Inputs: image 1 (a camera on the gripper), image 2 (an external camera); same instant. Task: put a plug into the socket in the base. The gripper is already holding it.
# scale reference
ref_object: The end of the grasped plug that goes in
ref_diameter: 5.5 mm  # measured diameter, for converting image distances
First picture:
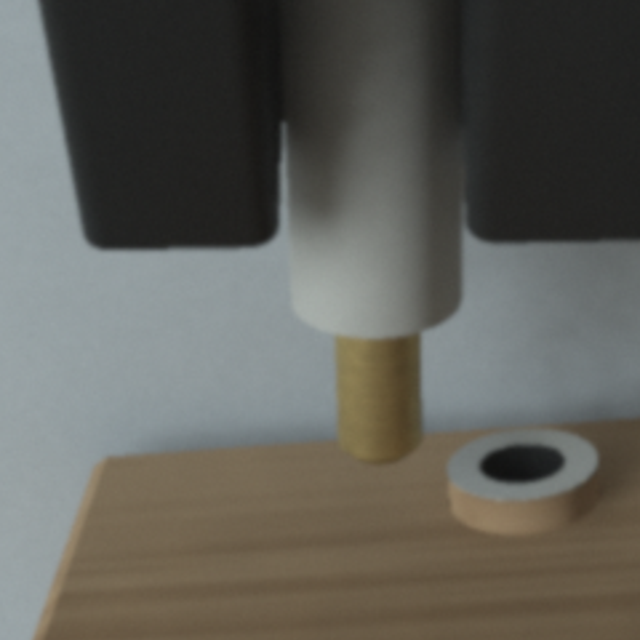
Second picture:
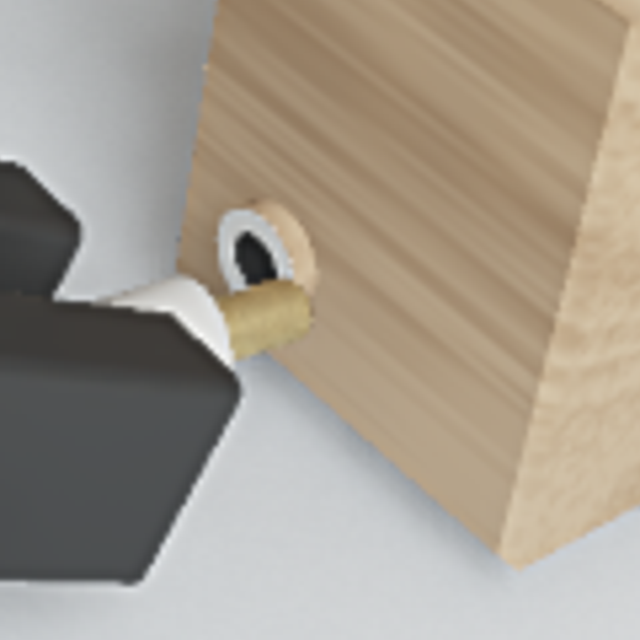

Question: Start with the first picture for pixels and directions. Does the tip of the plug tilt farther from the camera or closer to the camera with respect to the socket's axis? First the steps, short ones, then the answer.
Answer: Tip at (380, 449)
20 mm back along its center line: (373, 165)
If it were straight, that would be at (345, 160)
The difference has a component of 6.8 px closer to the camera
At about 5.53 px/mm, that's 6.8 / 5.53 = 1.2 mm
Its rear end leans asin(1.2 / 20) = 3° that way, so its tip points farther from the camera
=> Farther
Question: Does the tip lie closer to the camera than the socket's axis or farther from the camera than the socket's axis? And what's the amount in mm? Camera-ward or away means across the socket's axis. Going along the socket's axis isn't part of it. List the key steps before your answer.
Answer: The first picture: tip at (380, 449), socket at (522, 463)
The second picture: tip at (298, 306), socket at (255, 263)
Let g be the gap along the axis, d the offset away from the first picture's camera, and s the offset to the right in the first picture
s ≈ -9.2 mm
In the first picture it looks 1.7 mm out along the axis: 0.89 g + 0.46 d + 0.02 s = 1.7
In the second picture it looks 4.7 mm across the axis (down is positive): 0.7 d - 0.72 s = 4.7
Solving: g = 3.5 mm, d = -2.7 mm
=> Closer, 2.7 mm
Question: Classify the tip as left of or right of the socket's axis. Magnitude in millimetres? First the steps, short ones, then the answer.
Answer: Tip at (380, 449), socket at (522, 463)
Gap along the axis ≈ 3.5 mm
Pushed straight in, it lands at (386, 497)
Its miss has a component of 138.8 px left
Scale that way ≈ 15.05 px/mm
Offset = 138.8 / 15.05 = 9.2 mm
=> Left, 9.2 mm
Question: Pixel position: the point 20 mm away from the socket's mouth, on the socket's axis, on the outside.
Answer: (497, 182)
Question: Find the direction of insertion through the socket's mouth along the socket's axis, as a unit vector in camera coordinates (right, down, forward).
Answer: [0.11, 0.88, 0.46]
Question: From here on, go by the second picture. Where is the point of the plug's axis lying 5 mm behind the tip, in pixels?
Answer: (250, 321)
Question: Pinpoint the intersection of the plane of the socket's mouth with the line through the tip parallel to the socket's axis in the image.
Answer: (329, 292)
